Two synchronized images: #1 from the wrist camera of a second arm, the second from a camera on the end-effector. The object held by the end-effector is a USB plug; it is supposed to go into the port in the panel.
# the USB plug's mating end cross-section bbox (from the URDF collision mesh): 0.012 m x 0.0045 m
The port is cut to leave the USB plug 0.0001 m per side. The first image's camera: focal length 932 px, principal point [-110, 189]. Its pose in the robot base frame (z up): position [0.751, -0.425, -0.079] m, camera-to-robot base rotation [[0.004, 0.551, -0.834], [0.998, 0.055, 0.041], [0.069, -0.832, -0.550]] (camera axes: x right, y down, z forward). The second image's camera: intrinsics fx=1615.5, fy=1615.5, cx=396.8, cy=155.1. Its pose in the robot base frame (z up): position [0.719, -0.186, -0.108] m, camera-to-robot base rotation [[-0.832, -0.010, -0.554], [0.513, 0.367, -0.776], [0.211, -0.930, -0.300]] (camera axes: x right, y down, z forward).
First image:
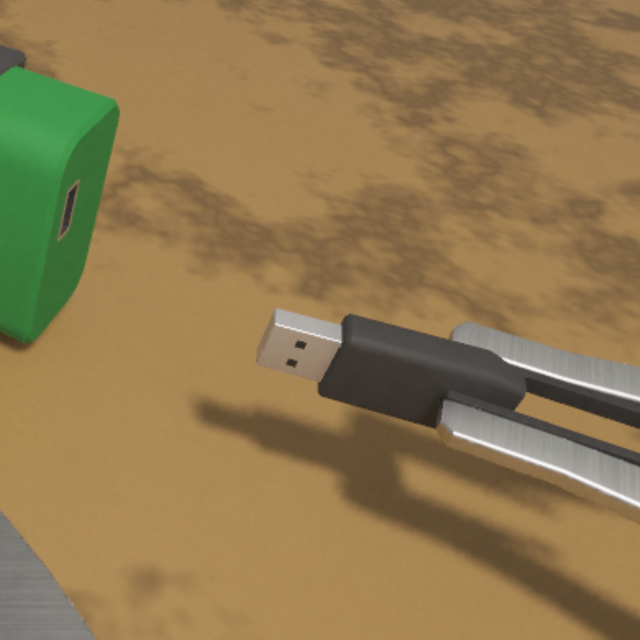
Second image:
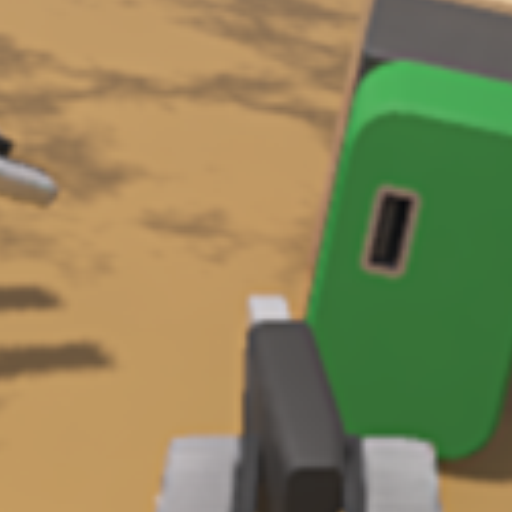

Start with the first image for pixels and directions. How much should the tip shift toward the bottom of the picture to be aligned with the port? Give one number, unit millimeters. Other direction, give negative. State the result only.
-9

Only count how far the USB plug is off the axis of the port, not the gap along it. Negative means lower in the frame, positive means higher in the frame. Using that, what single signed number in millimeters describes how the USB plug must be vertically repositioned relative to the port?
+9 mm

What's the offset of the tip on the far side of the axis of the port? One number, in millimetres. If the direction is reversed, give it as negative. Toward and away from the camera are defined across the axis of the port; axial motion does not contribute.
-12

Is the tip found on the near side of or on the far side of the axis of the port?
near side

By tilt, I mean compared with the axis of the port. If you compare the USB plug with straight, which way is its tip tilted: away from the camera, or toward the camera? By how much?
Toward the camera, 11 degrees

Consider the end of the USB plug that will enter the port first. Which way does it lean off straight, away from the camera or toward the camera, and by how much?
Toward the camera, 11°

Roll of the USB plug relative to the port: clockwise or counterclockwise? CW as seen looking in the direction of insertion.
counterclockwise

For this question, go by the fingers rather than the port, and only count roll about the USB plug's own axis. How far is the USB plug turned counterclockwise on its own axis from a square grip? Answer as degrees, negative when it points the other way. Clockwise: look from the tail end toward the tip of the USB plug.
-2

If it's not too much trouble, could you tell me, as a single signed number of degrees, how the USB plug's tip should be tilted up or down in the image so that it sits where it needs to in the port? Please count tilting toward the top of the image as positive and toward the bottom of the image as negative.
+8°
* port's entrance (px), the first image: [68, 210]
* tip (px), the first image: [265, 336]
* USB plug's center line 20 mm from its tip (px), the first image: [377, 367]
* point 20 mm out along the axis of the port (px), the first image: [154, 244]
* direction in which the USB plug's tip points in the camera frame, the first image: [-0.94, -0.25, 0.24]
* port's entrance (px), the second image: [390, 231]
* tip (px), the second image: [263, 338]
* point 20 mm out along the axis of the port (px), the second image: [385, 279]
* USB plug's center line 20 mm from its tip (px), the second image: [284, 416]
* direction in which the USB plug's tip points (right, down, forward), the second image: [-0.20, -0.35, 0.92]
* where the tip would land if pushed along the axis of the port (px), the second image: [298, 213]
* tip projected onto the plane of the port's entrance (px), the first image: [39, 242]
